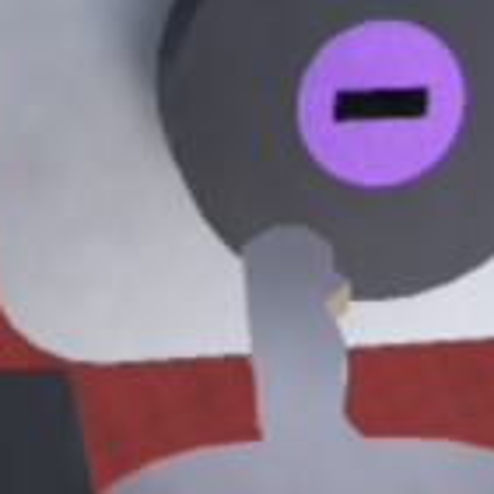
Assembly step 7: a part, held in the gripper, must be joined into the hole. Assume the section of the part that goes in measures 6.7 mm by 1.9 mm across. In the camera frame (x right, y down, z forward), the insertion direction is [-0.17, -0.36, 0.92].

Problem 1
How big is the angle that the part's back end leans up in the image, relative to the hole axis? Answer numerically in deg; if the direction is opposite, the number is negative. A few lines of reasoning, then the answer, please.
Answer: Tip at (289, 239)
30 mm back along its center line: (327, 475)
If it were straight, that would be at (394, 421)
The difference has a component of 52.6 px down in the image
At about 16.68 px/mm, that's 52.6 / 16.68 = 3.2 mm
Its back end leans asin(3.2 / 30) = 6° that way, so its tip points up in the image
=> -6
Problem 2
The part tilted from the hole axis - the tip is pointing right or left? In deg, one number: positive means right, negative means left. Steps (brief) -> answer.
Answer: Tip at (289, 239)
30 mm back along its center line: (327, 475)
If it were straight, that would be at (394, 421)
The difference has a component of 64.6 px left
At about 18.02 px/mm, that's 64.6 / 18.02 = 3.6 mm
Its back end leans asin(3.6 / 30) = 7° that way, so its tip points right
=> +7
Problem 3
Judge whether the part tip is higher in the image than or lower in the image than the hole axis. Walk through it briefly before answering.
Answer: Tip at (289, 239), hole at (381, 103)
Gap along the axis ≈ 16.2 mm
Pushed straight in, it lands at (247, 167)
Its miss has a component of 57.2 px down in the image
Scale that way ≈ 12.91 px/mm
Offset = 57.2 / 12.91 = 4.4 mm
=> lower
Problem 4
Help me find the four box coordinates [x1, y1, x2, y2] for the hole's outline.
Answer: [333, 85, 428, 122]
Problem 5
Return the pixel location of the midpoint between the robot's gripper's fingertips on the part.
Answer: (340, 455)
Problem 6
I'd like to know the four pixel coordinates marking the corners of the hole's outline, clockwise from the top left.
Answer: (333, 90), (428, 85), (427, 117), (333, 122)
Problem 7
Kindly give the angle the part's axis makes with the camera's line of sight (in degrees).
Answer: 26°
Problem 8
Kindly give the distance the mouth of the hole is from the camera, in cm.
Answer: 15.6 cm
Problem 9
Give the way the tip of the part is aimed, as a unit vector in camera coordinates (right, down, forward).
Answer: [-0.05, -0.46, 0.88]
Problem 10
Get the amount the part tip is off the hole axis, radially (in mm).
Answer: 11.0 mm
